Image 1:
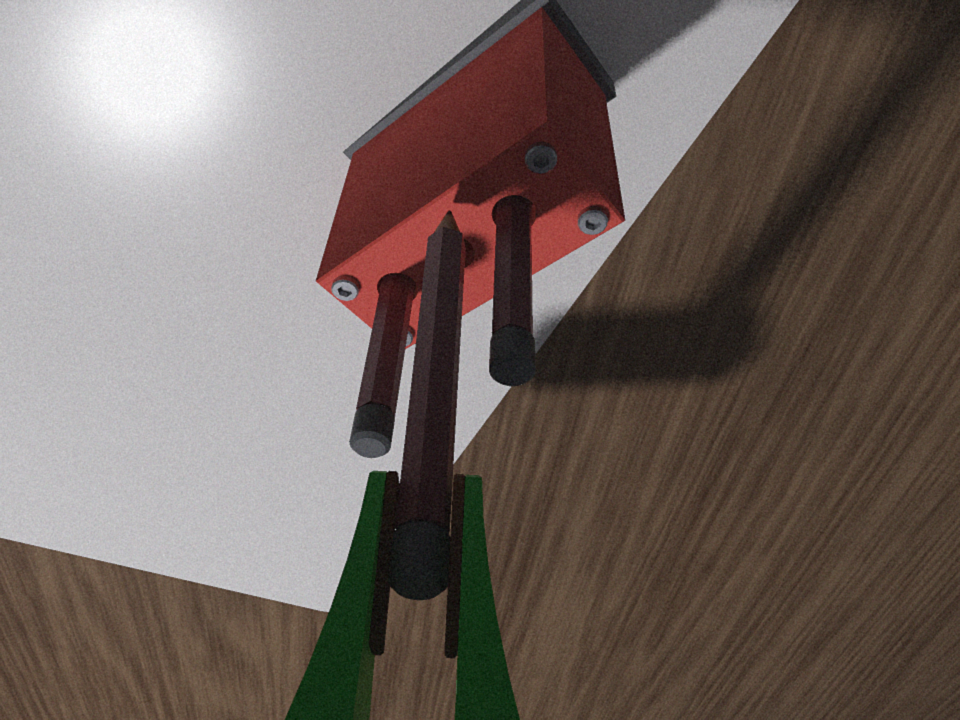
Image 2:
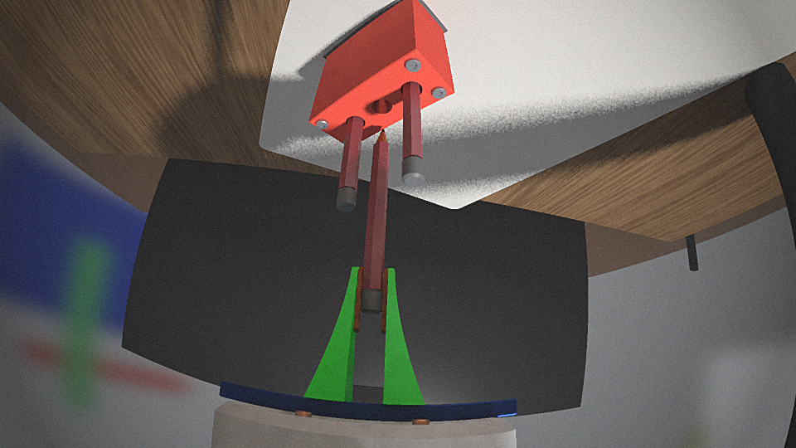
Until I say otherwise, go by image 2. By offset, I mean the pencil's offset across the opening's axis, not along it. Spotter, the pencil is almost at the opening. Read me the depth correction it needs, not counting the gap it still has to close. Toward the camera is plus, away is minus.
+14 mm
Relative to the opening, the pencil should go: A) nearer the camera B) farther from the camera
A
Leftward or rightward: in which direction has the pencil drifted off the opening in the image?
Rightward
